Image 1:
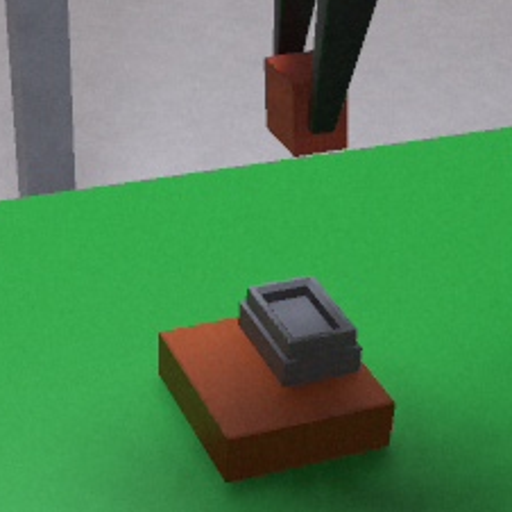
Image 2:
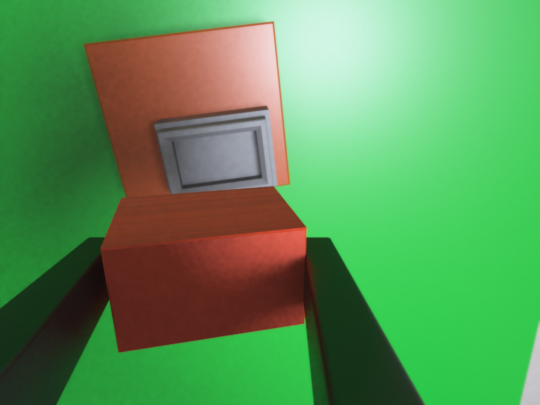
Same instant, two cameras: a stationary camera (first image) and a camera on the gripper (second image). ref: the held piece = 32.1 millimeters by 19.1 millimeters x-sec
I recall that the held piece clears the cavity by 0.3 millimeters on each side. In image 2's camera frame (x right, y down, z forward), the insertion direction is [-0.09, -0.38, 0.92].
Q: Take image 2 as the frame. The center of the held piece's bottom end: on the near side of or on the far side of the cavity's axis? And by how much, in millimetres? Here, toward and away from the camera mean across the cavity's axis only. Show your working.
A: Image 2: leading end at [203, 232], cavity at [217, 161]
Image 1: leading end at [305, 138], cavity at [301, 306]
Let g be the gap along the axis, d the offset away from image 2's camera, and s the offset to the right in image 2
s ≈ -1.2 mm
In image 2 it looks 15.9 mm out along the axis: 0.29 g + 0.96 d + 0.01 s = 15.9
In image 1 it looks 57.4 mm out along the axis: 0.85 g + 0.09 d + 0.52 s = 57.4
Solving: g = 68.7 mm, d = -4.2 mm
Final answer: 4.2 mm to the near side
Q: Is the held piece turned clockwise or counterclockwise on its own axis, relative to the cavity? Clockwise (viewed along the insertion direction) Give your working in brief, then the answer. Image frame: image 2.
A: Across its leading end, its midline runs from [127, 239] to [273, 225]
Matched to the cavity, that would run from [129, 246] to [273, 218]
So it's rolled about 6° clockwise
Final answer: clockwise
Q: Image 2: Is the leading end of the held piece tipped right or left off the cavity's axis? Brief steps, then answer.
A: Leading end at [203, 232]
20 mm back along its center line: [210, 276]
If it were straight, that would be at [195, 283]
The difference has a component of 14.2 px right
At about 5.76 px/mm, that's 14.2 / 5.76 = 2.5 mm
Its tail end leans asin(2.5 / 20) = 7° that way, so its leading end points left
Final answer: left
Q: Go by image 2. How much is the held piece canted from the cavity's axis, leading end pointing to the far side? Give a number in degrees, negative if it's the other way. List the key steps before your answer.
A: If it were straight, the held piece would be seen about 27° from end-on
It's seen about 23° from end-on
Its tail end leans 27 - 23 = 4° to the near side, so its leading end points to the far side
Final answer: 4
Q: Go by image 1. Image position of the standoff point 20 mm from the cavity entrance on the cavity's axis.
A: [305, 260]
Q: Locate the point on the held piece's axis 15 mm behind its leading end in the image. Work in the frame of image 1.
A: [305, 94]
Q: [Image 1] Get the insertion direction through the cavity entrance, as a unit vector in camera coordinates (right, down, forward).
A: [-0.02, 0.72, 0.70]
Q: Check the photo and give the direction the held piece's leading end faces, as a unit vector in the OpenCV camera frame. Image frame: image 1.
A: [0.07, 0.79, 0.61]
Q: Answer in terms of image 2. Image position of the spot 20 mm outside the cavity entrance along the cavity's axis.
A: [215, 178]
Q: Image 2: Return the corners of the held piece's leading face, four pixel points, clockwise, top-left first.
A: [121, 197], [273, 185], [273, 262], [133, 278]
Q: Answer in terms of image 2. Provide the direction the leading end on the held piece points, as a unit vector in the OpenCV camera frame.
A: [-0.22, -0.32, 0.92]
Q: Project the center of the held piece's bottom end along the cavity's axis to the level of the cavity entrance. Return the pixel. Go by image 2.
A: [216, 151]
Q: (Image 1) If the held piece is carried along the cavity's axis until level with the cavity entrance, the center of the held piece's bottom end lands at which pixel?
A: [291, 308]
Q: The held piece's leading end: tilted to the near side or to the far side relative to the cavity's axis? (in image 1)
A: near side
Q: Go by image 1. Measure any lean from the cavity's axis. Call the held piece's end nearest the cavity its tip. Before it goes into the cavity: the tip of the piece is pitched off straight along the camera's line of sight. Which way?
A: Toward the lens
